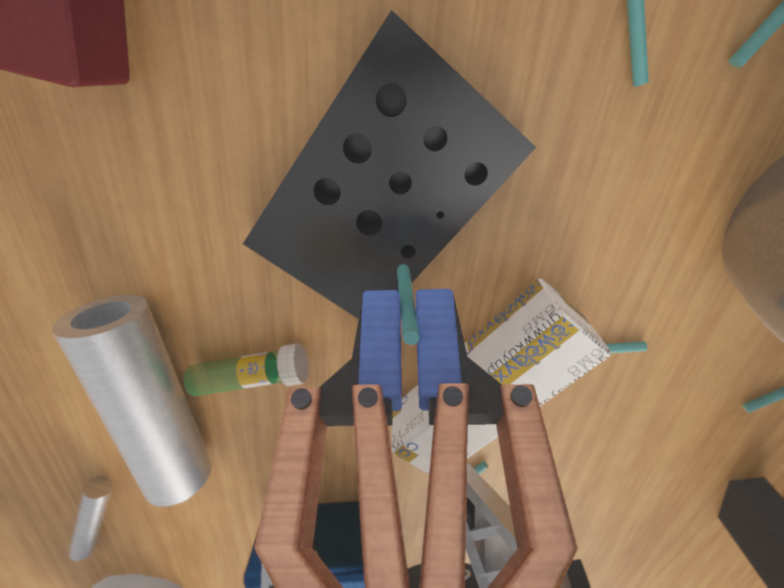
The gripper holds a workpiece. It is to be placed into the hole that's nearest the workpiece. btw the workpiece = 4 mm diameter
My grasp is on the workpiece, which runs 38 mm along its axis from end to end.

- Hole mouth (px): [408, 251]
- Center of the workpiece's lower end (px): [403, 270]
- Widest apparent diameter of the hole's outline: 15 px
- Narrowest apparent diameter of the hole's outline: 14 px
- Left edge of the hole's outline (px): [400, 252]
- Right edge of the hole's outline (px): [415, 251]
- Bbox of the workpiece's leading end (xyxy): [397, 264, 409, 275]
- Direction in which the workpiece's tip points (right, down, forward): [-0.02, -0.49, 0.87]
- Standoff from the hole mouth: 9.2 mm
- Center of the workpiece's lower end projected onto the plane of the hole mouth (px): [403, 258]
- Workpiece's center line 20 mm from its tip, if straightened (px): [403, 301]
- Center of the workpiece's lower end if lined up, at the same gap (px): [408, 263]

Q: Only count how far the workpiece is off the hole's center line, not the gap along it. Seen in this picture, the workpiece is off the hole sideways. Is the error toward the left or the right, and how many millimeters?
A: Toward the left, 1.7 mm

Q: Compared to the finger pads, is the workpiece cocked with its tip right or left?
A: Left

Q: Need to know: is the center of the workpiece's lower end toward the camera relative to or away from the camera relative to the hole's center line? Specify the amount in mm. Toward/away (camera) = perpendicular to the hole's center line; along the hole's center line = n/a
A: Away, 2.4 mm

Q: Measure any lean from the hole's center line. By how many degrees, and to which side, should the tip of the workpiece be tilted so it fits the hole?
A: 3° to the right

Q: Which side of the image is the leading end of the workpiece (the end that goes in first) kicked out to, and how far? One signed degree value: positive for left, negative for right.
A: 3°
